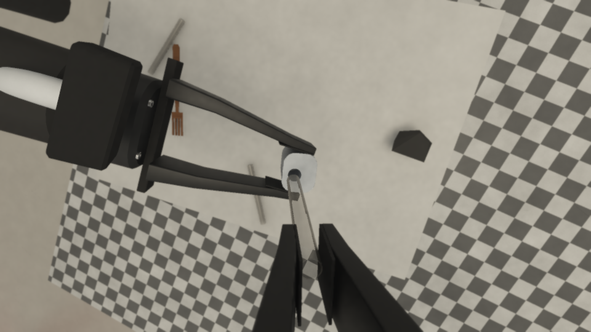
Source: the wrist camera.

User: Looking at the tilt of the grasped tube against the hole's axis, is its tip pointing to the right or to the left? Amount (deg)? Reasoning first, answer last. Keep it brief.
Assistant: Tip at [293, 180]
50 mm back along its center line: [299, 211]
If it were straight, that would be at [299, 208]
The difference has a component of 0.9 px to the left
At about 1.91 px/mm, that's 0.9 / 1.91 = 0.5 mm
Its tail end leans asin(0.5 / 50) = 1° that way, so its tip points to the right
Final answer: 1 degree right
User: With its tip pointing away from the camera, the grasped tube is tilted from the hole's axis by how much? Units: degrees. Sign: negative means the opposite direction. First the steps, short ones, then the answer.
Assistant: Tip at [293, 180]
50 mm back along its center line: [299, 211]
If it were straight, that would be at [299, 208]
The difference has a component of 3.1 px further from the camera
At about 1.77 px/mm, that's 3.1 / 1.77 = 1.8 mm
Its tail end leans asin(1.8 / 50) = 2° that way, so its tip points nearer to the camera
Final answer: -2
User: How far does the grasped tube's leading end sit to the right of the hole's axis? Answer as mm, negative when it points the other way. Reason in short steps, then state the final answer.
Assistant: Tip at [293, 180], hole at [294, 175]
Gap along the axis ≈ 9.3 mm
Pushed straight in, it lands at [292, 176]
Its miss has a component of 2.6 px to the left
Scale that way ≈ 1.39 px/mm
Offset = 2.6 / 1.39 = 1.9 mm
Final answer: -1.9
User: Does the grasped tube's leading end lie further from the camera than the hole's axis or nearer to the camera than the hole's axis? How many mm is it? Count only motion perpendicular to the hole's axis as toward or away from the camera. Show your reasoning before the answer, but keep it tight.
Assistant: Tip at [293, 180], hole at [294, 175]
Gap along the axis ≈ 9.3 mm
Pushed straight in, it lands at [292, 176]
Its miss has a component of 1.3 px further from the camera
Scale that way ≈ 1.33 px/mm
Offset = 1.3 / 1.33 = 1.0 mm
Final answer: 1.0 mm further
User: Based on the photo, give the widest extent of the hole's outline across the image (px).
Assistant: 13
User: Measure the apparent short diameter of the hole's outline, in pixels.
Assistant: 13
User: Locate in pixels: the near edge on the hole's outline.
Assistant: [293, 168]
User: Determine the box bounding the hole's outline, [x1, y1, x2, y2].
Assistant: [287, 168, 301, 181]
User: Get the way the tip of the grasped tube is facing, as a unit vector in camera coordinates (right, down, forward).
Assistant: [-0.07, -0.28, 0.96]
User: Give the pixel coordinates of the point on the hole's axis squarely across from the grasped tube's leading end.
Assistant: [295, 178]
